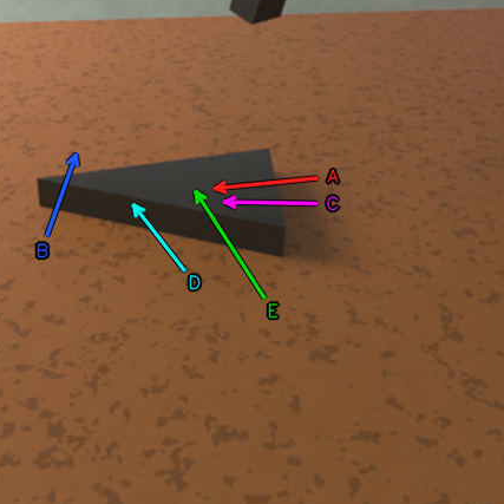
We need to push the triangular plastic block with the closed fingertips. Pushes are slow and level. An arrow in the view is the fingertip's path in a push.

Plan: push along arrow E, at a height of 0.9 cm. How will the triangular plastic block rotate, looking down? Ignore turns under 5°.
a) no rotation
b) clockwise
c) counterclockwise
c
